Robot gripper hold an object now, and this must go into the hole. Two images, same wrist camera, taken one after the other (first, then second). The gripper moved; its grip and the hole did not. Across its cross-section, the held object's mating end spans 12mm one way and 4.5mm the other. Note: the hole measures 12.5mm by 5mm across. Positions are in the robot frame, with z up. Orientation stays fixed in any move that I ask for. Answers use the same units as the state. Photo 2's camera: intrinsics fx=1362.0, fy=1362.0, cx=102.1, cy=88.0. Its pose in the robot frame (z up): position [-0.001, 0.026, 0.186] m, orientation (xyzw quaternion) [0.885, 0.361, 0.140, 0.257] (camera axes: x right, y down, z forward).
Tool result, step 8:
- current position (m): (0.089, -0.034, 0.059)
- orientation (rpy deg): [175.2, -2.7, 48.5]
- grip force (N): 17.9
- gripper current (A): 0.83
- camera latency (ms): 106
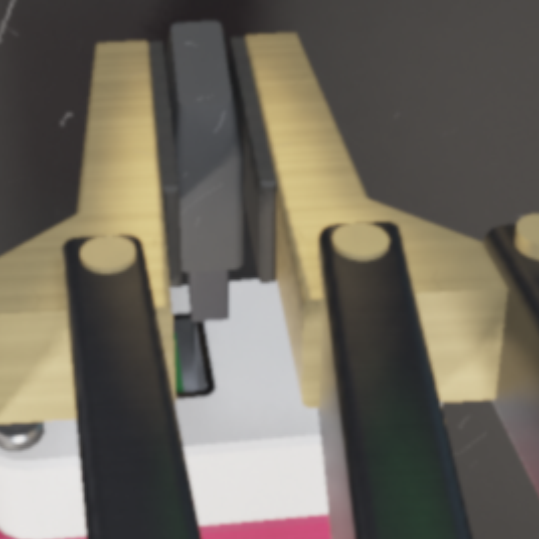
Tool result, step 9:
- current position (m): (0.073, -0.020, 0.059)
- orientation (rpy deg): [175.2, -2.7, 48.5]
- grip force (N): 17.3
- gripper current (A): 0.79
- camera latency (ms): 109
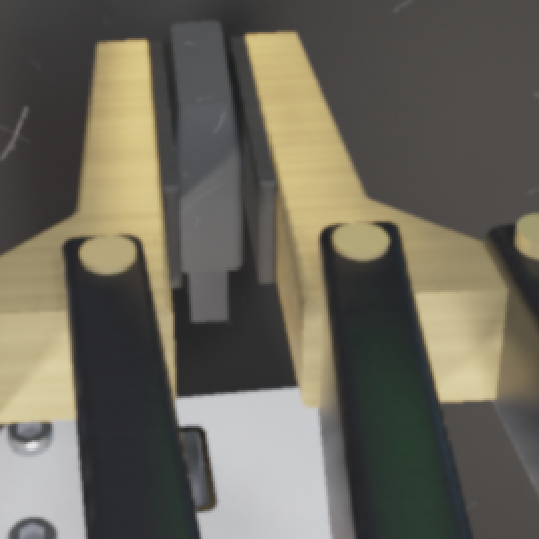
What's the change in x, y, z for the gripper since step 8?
(-0.016, 0.014, 0.000)

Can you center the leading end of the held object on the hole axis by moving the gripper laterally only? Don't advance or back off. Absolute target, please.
(0.071, -0.023, 0.060)
